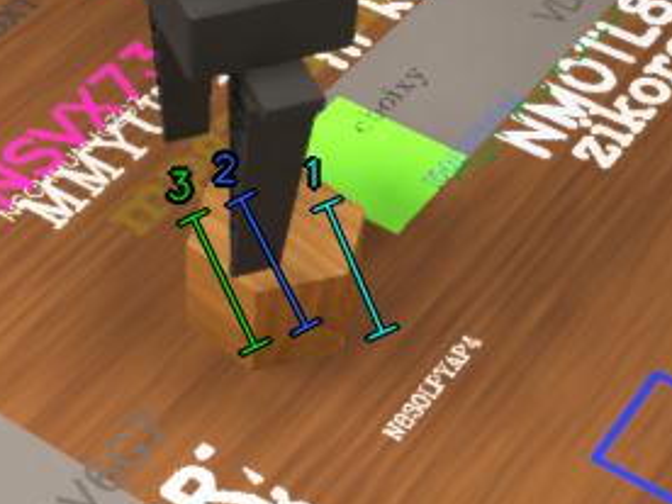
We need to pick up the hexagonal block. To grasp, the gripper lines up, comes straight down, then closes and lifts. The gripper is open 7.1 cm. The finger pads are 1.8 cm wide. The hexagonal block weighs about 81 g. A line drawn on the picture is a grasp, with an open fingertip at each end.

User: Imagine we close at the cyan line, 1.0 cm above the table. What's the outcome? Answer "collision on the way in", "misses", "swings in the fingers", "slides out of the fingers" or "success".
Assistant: slides out of the fingers
